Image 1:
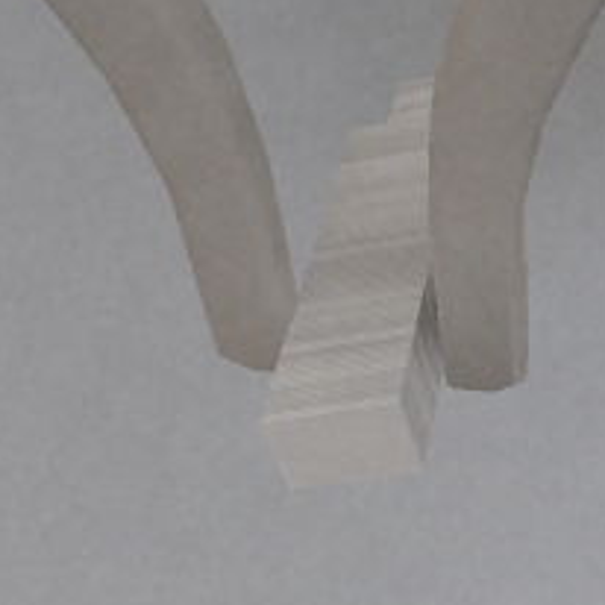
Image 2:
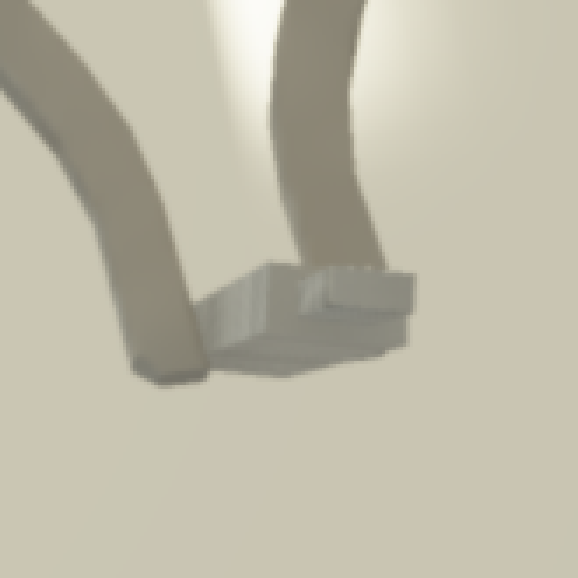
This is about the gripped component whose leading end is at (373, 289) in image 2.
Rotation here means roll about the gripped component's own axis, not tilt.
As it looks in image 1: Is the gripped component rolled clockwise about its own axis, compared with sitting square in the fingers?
no

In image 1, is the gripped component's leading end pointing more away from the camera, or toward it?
away
